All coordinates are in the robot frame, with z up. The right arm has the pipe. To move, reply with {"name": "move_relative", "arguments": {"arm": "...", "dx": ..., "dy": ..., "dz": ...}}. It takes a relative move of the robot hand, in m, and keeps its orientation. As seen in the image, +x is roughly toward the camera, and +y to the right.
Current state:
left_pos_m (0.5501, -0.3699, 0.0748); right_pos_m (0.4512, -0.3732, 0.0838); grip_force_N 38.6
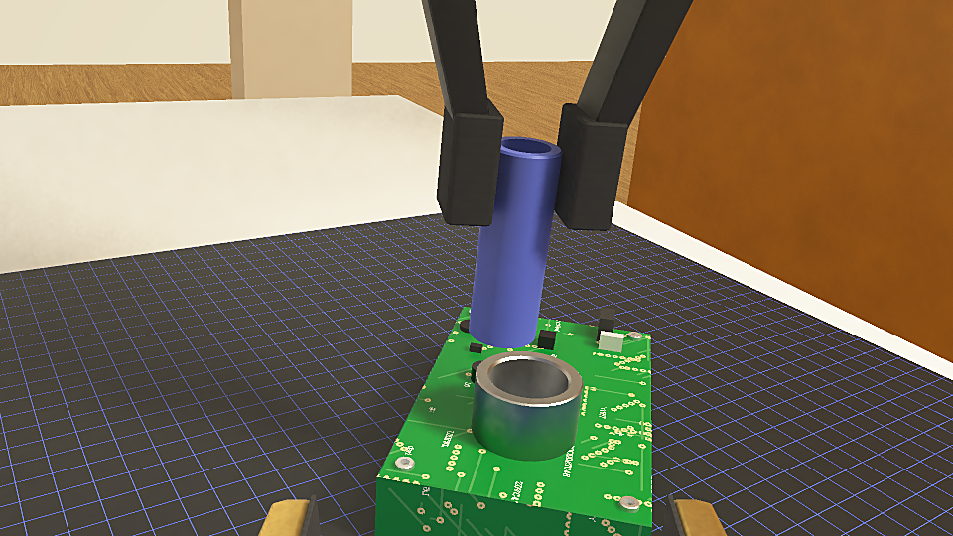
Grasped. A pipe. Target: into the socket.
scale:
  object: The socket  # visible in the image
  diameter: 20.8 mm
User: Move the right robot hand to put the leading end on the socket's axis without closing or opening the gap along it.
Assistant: {"name": "move_relative", "arguments": {"arm": "right", "dx": -0.0021, "dy": 0.0082, "dz": 0.0000}}

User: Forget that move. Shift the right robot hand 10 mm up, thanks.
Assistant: {"name": "move_relative", "arguments": {"arm": "right", "dx": 0.0000, "dy": 0.0000, "dz": 0.0100}}
